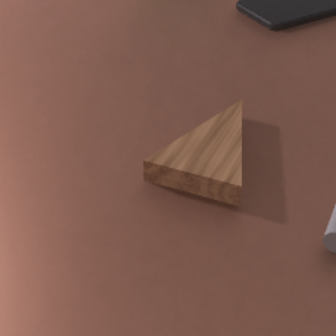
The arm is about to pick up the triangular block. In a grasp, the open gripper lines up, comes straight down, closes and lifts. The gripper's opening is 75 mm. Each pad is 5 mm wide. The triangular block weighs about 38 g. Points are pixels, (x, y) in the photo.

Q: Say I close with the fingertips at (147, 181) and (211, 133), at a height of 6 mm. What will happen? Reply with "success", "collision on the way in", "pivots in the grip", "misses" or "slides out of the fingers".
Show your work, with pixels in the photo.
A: Way in: a finger hits the triangular block at (210, 119).
Answer: collision on the way in
